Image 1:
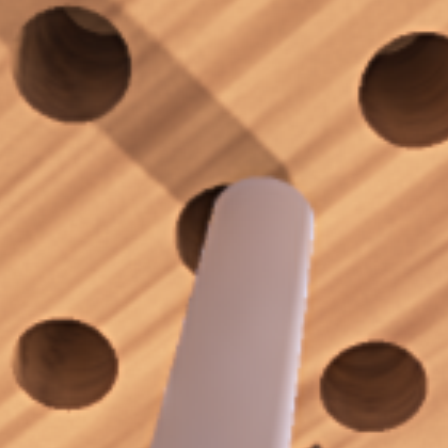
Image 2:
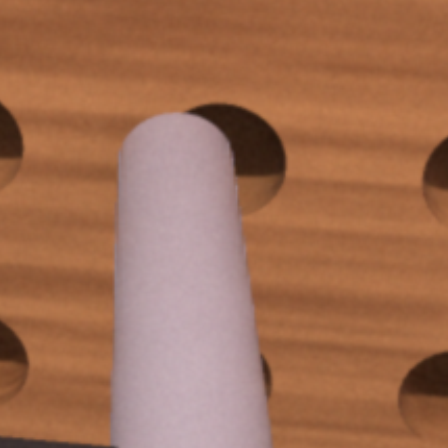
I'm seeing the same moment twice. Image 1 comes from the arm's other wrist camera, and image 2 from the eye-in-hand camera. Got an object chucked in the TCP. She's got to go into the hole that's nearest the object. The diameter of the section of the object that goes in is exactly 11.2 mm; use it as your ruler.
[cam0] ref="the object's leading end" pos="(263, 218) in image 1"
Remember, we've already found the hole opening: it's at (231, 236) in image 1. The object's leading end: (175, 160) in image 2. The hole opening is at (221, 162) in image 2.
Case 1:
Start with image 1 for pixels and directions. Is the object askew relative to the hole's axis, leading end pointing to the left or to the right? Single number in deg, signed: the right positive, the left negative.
+6

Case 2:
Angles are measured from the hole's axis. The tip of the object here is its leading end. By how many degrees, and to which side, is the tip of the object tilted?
6° to the right

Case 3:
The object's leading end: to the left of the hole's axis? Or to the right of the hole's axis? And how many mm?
3.6 mm right

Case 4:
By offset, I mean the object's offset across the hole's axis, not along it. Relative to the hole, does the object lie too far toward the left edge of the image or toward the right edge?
It lies too far toward the right edge.

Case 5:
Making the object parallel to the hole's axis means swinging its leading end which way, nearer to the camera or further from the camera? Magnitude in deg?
5 degrees further

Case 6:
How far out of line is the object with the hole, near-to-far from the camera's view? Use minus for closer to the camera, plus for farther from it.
-2.6 mm
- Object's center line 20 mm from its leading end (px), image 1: (244, 320)
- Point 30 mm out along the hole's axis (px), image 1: (229, 379)
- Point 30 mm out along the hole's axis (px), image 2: (187, 339)
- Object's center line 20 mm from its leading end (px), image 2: (181, 271)
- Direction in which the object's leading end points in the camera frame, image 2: [-0.06, -0.42, 0.90]
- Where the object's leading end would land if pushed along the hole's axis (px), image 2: (176, 156)
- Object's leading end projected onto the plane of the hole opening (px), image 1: (263, 215)
